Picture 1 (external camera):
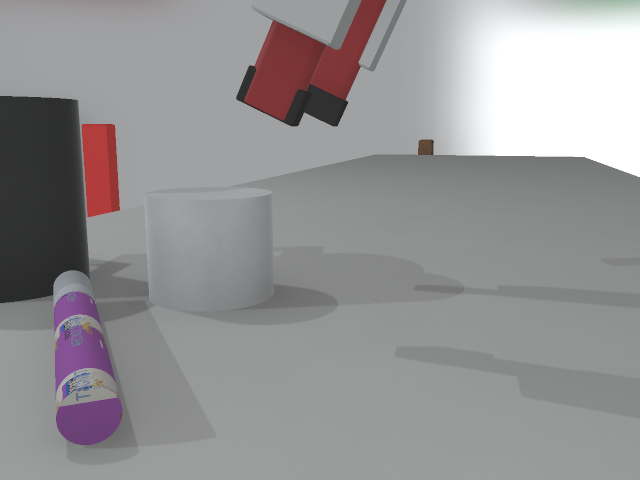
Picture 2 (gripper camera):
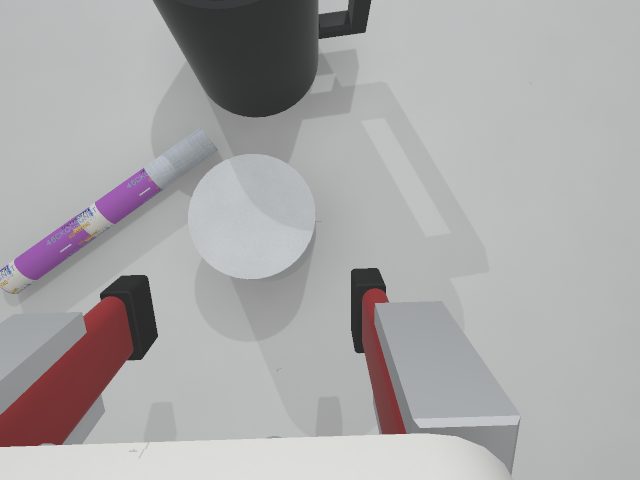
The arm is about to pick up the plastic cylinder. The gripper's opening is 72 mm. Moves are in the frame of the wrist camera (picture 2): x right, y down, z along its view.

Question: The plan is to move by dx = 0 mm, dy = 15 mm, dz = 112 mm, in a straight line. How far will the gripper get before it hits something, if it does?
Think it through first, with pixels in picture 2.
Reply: Path of the gripper's tip: (252, 304) to (281, 298)
Height above the table: 86 mm to -26 mm
After 81 mm, a finger hits the table at (212, 320).
Answer: About 81 mm

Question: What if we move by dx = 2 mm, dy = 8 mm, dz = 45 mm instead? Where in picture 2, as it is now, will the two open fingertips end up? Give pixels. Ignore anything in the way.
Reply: (198, 308) and (347, 303)

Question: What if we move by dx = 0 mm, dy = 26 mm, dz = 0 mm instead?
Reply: (153, 379) and (350, 373)

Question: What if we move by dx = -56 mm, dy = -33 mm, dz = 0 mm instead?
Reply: (0, 215) and (198, 209)

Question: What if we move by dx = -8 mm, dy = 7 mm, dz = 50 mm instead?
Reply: (180, 304) and (326, 300)
